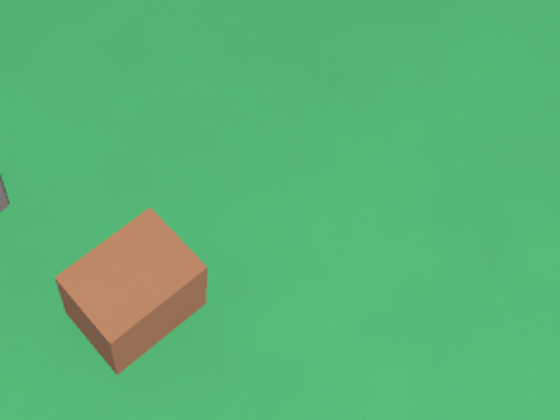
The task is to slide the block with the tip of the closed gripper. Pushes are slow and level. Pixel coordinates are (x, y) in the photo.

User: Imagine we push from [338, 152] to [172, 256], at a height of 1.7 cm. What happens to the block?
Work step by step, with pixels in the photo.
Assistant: In the photo, it goes mostly left.
The center of mass is at [133, 291]. Projected to the push's height, it's at [132, 280].
The push's line passes through the center of mass.
Pushing left, through the center of mass, slides it with almost no turn.
Answer: It slides along with almost no turn.
